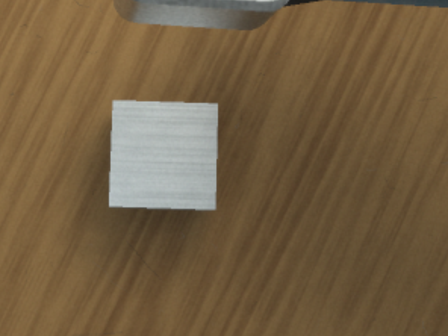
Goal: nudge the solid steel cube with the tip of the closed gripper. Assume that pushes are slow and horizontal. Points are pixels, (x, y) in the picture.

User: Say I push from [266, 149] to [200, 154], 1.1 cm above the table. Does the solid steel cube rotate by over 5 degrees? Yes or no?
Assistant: No
